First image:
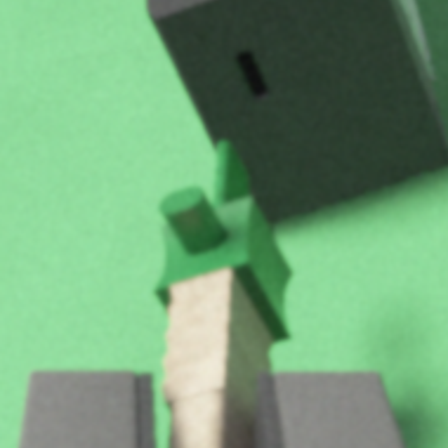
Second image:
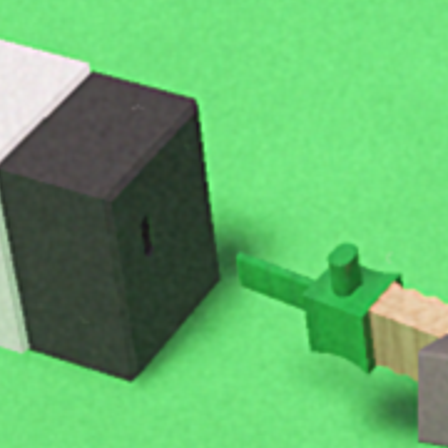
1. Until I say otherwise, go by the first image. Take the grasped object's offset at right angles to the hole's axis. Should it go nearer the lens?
No

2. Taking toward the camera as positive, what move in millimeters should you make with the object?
-0.8 mm

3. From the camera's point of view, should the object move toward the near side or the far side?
Toward the far side.

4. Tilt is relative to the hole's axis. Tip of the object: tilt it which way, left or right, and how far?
6° to the left

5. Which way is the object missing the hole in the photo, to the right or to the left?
It's missing it to the left.

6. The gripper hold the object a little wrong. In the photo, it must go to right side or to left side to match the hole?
Right side
